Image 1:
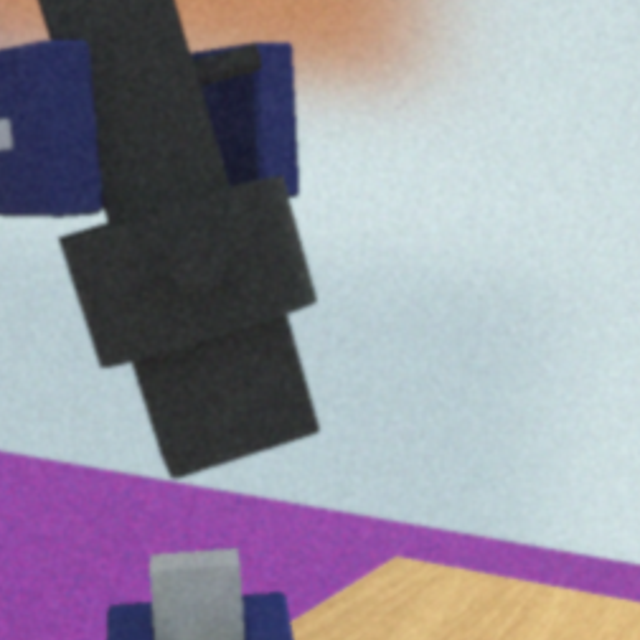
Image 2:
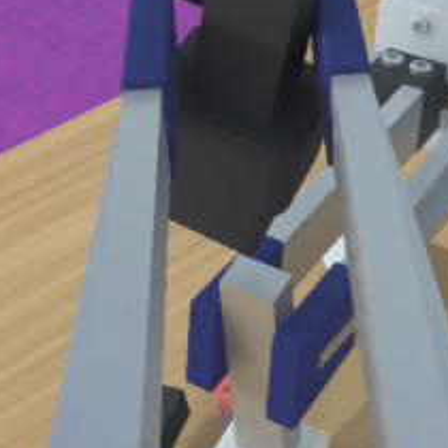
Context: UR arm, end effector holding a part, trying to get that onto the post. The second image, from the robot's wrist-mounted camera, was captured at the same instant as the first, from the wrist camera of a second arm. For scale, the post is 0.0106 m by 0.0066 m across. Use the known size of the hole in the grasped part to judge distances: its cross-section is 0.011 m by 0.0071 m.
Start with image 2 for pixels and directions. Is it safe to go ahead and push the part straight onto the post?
No. Tilt the part's tail end 11.3° to the left and 7.0° away from the viewer, pivoting on its leading end. Turn it 5.5° clockwise, as seen from its tail end. Move the part 4.8 mm to the right and 3.8 mm toward the viewer. Then push it straight on.
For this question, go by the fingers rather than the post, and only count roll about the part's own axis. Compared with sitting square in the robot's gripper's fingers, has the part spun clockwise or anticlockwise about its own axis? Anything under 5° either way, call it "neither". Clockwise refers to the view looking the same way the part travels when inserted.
clockwise
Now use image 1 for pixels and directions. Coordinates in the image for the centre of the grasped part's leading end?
(238, 445)
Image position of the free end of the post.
(194, 559)
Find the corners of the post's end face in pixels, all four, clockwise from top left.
(150, 555), (236, 548), (239, 564), (150, 571)
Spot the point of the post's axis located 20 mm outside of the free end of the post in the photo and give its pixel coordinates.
(183, 396)
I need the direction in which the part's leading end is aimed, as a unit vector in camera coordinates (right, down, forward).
[0.27, 0.93, 0.25]
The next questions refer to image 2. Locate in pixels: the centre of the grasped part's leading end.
(221, 205)
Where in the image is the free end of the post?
(255, 278)
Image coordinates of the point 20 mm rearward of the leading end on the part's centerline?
(238, 123)
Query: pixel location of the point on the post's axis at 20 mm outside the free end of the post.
(249, 191)
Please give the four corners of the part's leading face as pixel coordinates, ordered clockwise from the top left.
(192, 155), (286, 198), (251, 260), (152, 213)
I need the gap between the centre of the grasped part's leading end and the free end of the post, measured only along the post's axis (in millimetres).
13.8
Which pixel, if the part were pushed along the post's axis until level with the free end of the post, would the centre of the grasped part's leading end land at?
(226, 264)
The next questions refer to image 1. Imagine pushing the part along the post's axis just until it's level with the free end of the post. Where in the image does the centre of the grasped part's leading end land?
(245, 557)
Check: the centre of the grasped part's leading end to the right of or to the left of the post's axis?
right
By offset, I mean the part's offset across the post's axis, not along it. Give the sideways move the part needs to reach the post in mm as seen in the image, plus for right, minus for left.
-6.1 mm
